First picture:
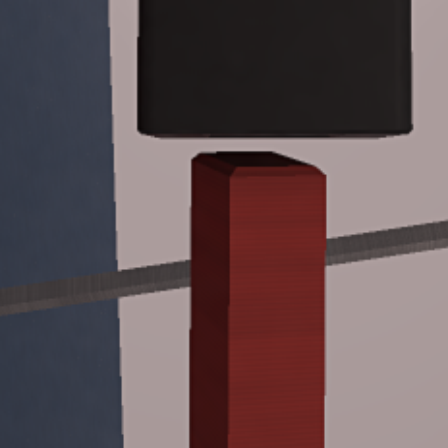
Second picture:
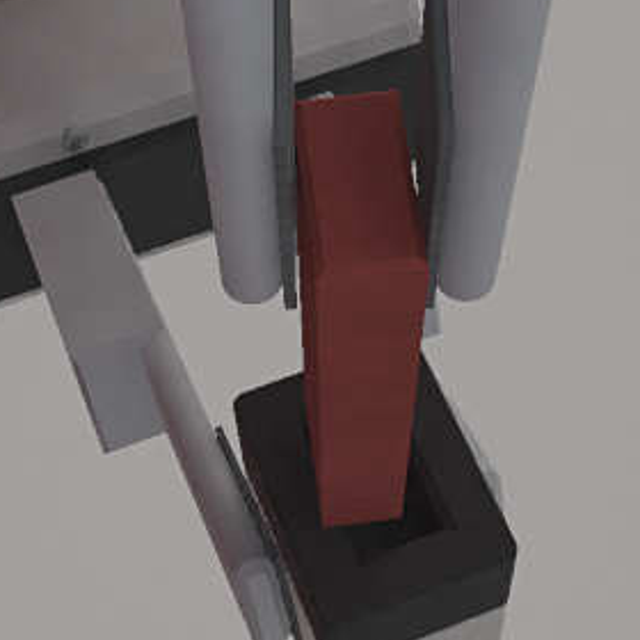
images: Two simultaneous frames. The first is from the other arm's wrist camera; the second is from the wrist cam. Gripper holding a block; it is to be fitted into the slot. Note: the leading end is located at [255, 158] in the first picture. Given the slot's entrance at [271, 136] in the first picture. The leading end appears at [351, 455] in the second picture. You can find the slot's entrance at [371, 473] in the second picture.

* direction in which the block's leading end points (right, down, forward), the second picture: [-0.01, 0.41, 0.91]
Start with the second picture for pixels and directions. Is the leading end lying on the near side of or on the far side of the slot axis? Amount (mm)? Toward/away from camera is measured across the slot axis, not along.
far side, 1.4 mm
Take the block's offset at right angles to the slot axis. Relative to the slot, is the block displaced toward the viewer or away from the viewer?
Away from the viewer
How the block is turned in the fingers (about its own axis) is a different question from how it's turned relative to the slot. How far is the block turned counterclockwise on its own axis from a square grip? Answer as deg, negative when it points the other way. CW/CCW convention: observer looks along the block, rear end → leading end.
+7
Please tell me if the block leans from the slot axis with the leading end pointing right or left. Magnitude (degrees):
left, 1 deg
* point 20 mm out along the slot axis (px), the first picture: [271, 323]
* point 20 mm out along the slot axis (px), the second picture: [370, 401]
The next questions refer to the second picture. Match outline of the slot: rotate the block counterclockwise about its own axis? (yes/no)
yes
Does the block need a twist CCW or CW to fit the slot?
It needs a 14° twist CCW.
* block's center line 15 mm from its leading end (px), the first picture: [253, 298]
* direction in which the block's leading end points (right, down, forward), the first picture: [0.01, -1.00, 0.01]
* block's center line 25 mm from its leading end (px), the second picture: [353, 378]
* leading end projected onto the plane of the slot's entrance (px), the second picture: [352, 463]
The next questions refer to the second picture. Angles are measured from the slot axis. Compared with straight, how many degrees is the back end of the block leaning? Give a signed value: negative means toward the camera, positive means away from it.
-5°
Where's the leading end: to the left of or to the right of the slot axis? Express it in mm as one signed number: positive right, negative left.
-2.5
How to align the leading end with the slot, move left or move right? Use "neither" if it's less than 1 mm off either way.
right
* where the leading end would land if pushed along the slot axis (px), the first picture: [254, 136]
